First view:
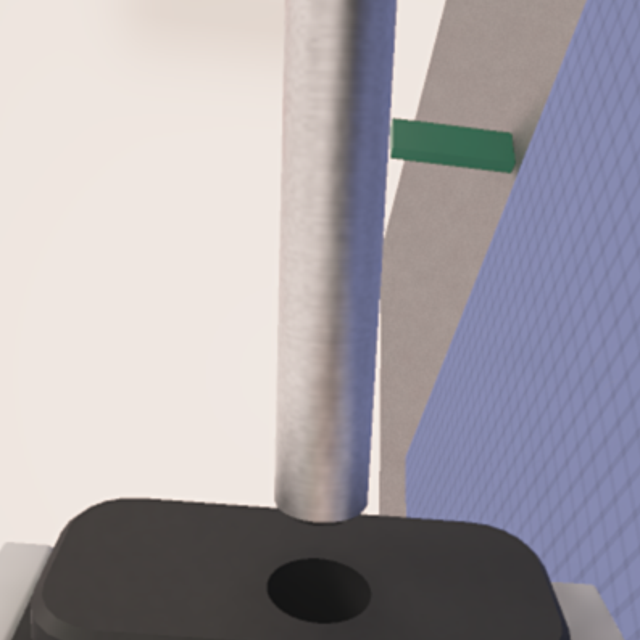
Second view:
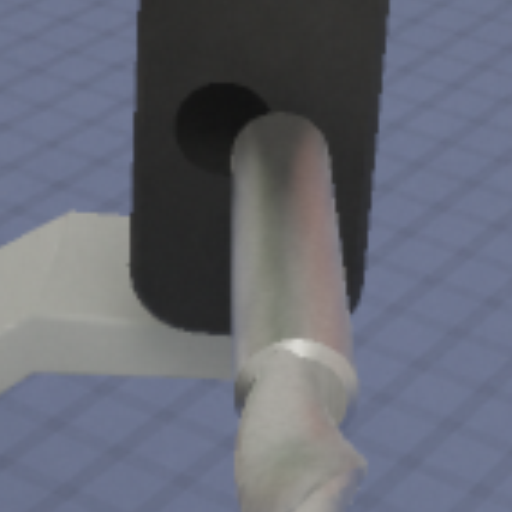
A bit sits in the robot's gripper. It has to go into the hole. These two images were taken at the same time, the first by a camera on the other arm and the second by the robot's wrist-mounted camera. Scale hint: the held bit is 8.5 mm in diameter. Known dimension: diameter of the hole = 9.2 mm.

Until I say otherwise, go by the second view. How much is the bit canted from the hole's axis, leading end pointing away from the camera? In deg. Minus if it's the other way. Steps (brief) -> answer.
Leading end at (279, 154)
50 mm back along its center line: (299, 439)
If it were straight, that would be at (232, 466)
The difference has a component of 36.8 px toward the camera
At about 13.07 px/mm, that's 36.8 / 13.07 = 2.8 mm
Its back end leans asin(2.8 / 50) = 3° that way, so its leading end points away from the camera
Final answer: 3
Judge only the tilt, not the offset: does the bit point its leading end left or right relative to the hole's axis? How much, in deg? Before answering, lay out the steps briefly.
Leading end at (279, 154)
50 mm back along its center line: (299, 439)
If it were straight, that would be at (232, 466)
The difference has a component of 60.2 px right
At about 15.39 px/mm, that's 60.2 / 15.39 = 3.9 mm
Its back end leans asin(3.9 / 50) = 4° that way, so its leading end points left
Final answer: Left, 4°
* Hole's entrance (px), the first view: (318, 589)
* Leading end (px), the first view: (320, 508)
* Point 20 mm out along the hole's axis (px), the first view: (340, 381)
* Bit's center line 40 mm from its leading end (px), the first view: (339, 37)
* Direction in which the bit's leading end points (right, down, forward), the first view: [-0.03, 0.95, 0.32]
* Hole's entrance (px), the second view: (224, 129)
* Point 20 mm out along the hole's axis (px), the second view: (203, 227)
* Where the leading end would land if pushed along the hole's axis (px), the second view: (283, 131)
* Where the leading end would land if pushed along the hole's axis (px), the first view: (316, 553)
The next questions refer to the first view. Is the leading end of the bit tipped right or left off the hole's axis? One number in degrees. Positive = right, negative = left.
3
